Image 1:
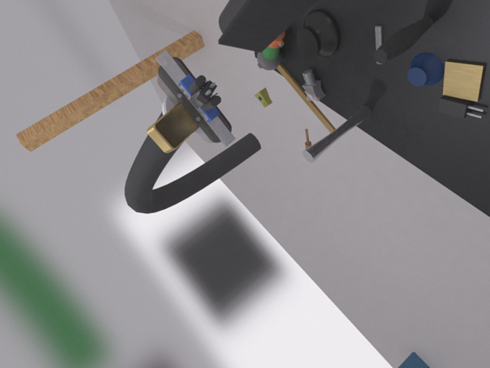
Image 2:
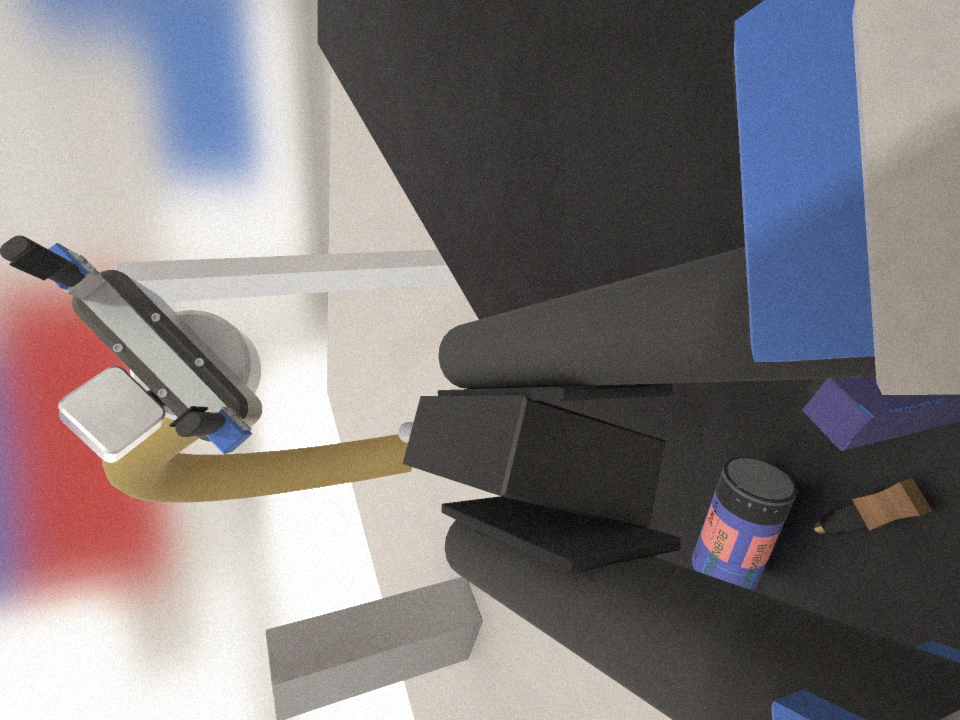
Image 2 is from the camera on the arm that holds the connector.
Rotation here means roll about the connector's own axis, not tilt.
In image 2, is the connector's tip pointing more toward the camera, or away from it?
Away
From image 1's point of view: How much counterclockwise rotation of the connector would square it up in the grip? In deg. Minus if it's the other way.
-17.7
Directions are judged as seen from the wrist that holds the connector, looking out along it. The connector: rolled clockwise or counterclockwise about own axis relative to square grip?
Clockwise
